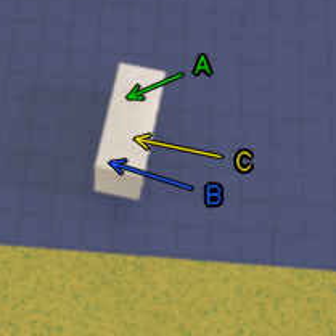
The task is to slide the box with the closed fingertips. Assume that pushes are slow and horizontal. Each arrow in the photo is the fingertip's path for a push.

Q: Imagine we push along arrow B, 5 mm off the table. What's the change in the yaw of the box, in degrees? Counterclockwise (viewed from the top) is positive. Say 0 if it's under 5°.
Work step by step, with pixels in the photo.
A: The push goes from (191, 188) to (110, 162).
In the photo, it goes mostly left.
The center of mass is at (129, 132). Projected to the push's height, it's at (128, 141).
The push's line passes below the center of mass.
Pushing left, below the center of mass, turns it clockwise.
Answer: -32
